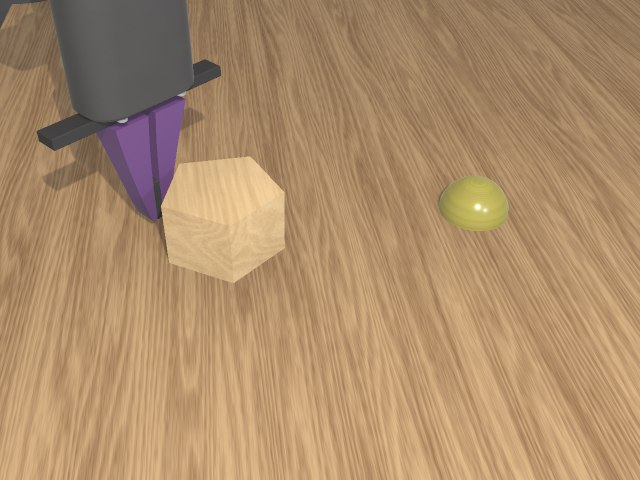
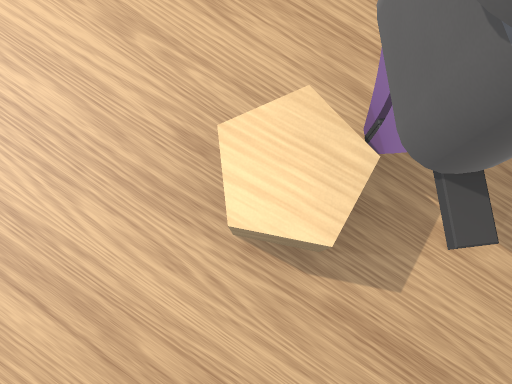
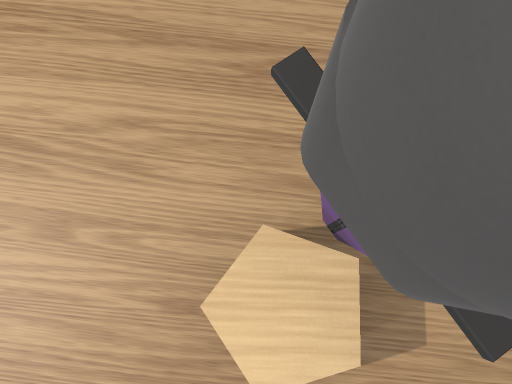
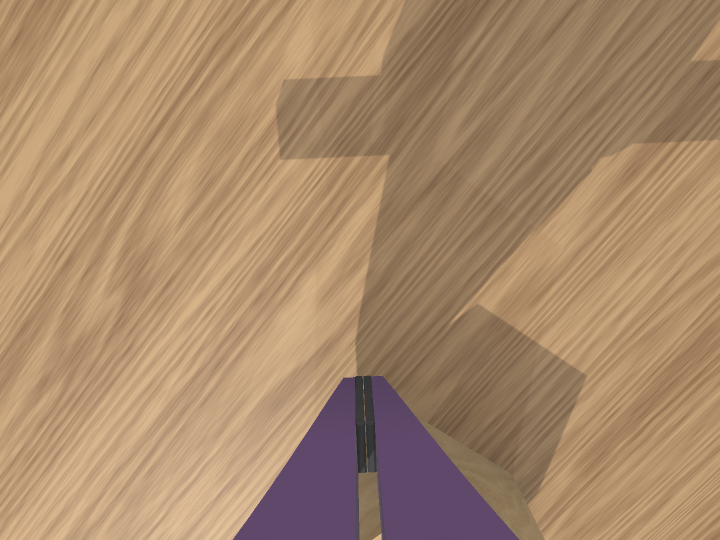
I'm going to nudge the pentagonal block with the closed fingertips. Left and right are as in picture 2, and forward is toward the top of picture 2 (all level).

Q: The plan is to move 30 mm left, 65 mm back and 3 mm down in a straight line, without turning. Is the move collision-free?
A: No.
